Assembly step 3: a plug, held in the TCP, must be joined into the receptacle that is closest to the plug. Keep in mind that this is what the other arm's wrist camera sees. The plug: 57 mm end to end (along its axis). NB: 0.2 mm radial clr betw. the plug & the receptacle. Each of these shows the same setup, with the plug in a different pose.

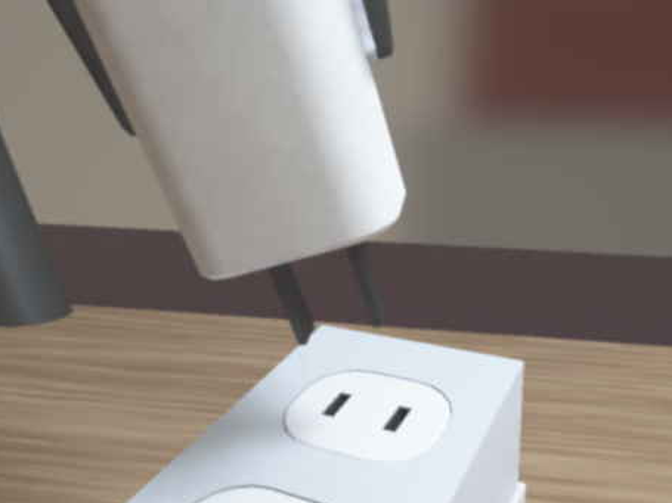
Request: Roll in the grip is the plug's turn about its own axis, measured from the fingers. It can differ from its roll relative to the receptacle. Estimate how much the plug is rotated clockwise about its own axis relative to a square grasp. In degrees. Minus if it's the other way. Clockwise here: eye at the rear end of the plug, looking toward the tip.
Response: 7
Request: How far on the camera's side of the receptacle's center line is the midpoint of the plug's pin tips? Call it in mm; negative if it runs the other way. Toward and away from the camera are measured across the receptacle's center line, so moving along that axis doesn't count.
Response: 3.2
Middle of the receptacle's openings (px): (366, 411)
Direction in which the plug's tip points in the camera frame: [0.28, 0.86, 0.43]

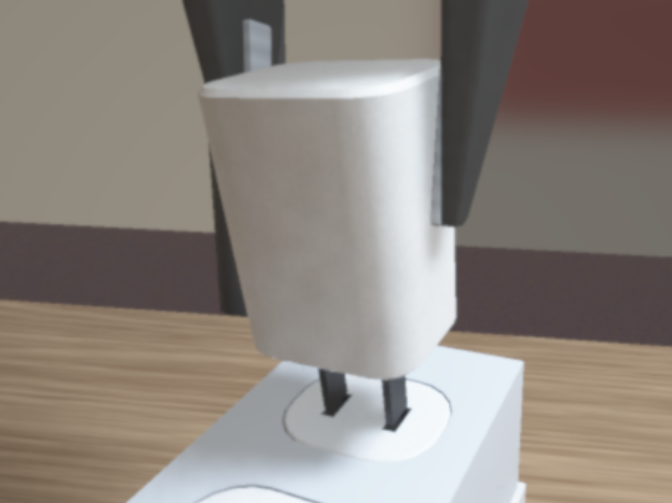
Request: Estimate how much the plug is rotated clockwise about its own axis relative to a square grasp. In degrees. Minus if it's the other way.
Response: 0
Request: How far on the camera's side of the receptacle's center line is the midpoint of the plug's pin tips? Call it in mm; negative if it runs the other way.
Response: 0.0
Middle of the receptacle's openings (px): (366, 411)
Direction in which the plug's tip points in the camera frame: [0.07, 0.85, 0.53]

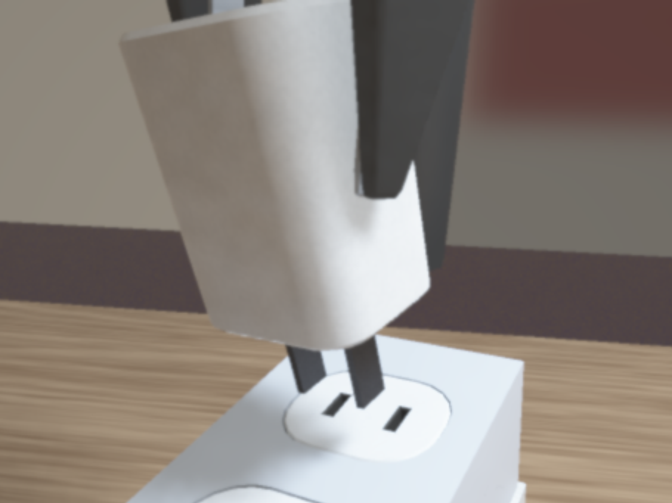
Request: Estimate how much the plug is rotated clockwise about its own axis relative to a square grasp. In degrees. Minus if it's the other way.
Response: -14
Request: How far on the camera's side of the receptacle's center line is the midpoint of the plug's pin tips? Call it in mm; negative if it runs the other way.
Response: 5.7
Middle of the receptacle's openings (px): (366, 411)
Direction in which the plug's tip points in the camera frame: [0.15, 0.86, 0.48]

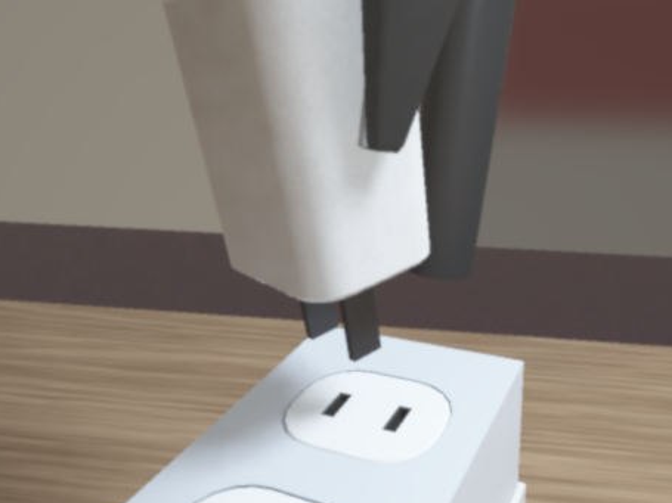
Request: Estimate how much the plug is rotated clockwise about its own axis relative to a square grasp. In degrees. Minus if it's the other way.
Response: -3
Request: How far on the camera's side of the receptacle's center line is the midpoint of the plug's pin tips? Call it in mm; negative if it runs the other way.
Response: -5.7
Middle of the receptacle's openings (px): (366, 411)
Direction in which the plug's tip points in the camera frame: [0.10, 0.85, 0.51]
